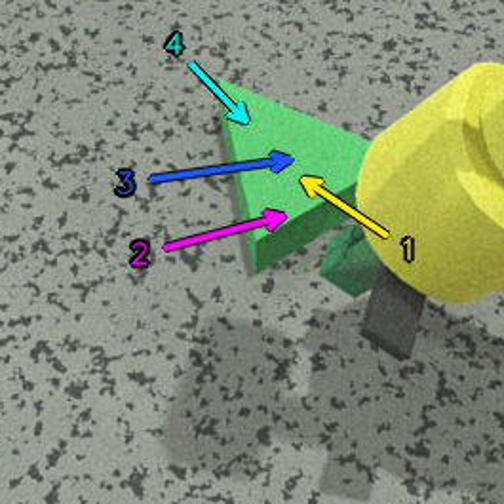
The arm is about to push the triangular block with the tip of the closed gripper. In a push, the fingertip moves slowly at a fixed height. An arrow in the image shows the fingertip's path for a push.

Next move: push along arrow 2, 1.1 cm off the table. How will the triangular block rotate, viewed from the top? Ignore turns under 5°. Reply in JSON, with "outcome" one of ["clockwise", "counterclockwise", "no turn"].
{"outcome": "counterclockwise"}
